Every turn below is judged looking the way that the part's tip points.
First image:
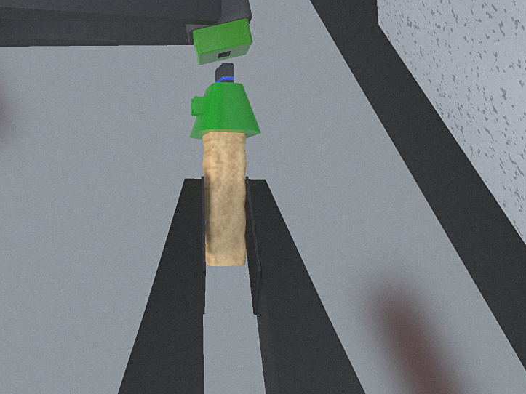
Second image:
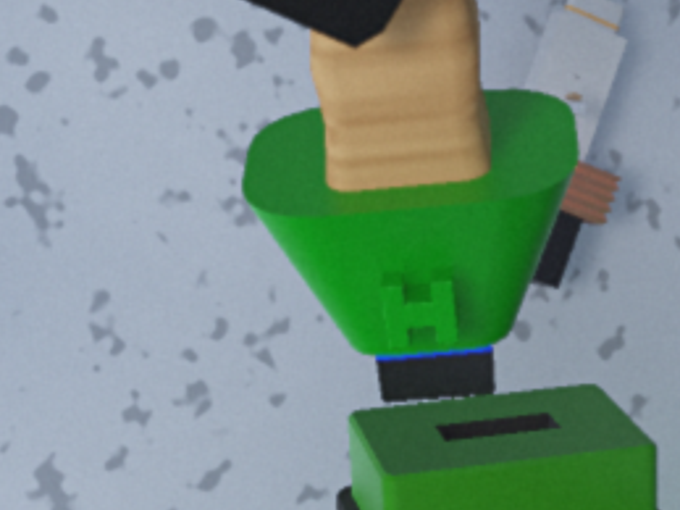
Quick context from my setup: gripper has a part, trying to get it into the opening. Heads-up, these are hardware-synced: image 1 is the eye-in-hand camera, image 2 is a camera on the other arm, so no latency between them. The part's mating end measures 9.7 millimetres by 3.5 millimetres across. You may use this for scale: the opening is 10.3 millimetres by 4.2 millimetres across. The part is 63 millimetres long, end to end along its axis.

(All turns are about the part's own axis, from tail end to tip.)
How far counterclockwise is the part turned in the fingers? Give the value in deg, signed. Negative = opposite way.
-13
